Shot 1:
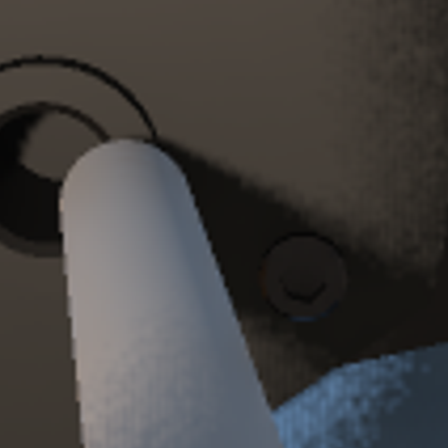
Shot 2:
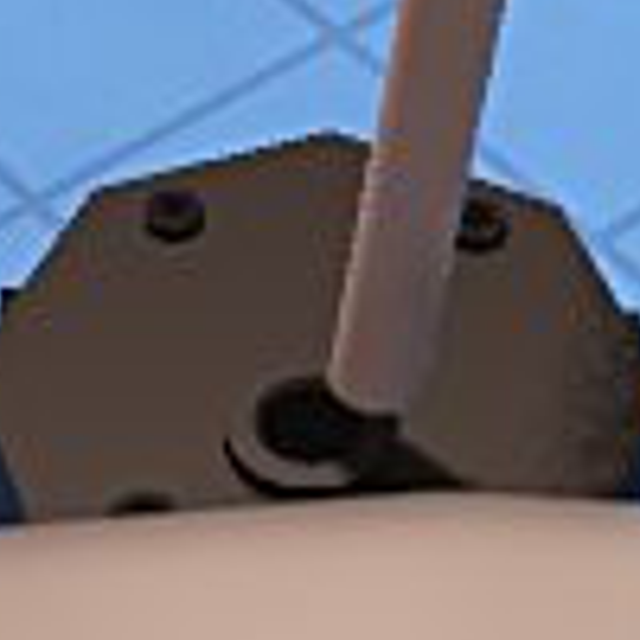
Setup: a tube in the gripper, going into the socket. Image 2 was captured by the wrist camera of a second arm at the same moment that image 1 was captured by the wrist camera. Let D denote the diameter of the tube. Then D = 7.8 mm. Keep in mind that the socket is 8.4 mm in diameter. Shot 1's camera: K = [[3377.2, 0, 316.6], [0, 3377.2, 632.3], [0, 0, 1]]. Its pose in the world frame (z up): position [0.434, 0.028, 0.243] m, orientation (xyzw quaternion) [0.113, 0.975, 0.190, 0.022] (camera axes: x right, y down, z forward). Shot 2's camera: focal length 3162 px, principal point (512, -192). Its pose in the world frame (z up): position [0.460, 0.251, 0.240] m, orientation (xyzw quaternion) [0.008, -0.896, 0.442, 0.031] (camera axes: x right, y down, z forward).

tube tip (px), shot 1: (125, 205)
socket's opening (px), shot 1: (44, 180)
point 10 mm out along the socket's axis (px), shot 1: (32, 223)
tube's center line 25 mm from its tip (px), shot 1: (141, 274)
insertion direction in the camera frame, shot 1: [0.00, -0.37, 0.93]
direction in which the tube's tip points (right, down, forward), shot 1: [-0.09, -0.27, 0.96]
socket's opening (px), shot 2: (311, 419)
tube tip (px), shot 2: (376, 380)
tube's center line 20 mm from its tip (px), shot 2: (414, 190)
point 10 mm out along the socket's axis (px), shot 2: (314, 336)
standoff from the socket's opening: 6.3 mm
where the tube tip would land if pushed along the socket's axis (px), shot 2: (373, 432)
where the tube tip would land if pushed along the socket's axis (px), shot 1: (131, 179)

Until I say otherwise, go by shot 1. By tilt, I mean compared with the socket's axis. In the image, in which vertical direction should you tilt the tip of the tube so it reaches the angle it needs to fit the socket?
Up

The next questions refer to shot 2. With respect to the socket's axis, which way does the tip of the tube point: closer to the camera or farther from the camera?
closer

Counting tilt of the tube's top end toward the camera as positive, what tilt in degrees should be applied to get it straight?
5°

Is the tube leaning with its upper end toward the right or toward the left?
Its upper end is leaning toward the right.

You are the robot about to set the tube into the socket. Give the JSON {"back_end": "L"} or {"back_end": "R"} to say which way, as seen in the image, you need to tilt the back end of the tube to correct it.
{"back_end": "L"}
